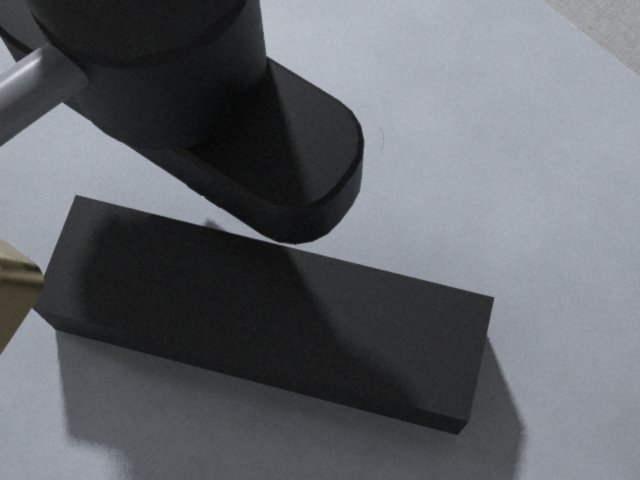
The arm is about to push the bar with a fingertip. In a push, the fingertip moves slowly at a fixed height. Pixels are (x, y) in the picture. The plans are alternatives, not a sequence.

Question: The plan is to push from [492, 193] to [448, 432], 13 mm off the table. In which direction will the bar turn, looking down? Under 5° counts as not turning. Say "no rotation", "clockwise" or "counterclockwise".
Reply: clockwise

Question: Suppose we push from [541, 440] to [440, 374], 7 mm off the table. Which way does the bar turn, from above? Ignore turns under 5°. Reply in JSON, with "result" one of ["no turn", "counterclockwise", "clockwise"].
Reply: {"result": "no turn"}

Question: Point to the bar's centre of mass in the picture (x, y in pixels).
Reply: [265, 314]

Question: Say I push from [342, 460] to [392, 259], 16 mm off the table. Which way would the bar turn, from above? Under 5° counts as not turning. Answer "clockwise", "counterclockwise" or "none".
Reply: counterclockwise

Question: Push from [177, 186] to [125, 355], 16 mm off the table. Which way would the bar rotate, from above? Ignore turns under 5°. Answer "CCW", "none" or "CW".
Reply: CCW

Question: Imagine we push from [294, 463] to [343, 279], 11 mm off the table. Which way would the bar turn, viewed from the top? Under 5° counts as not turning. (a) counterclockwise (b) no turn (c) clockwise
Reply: a
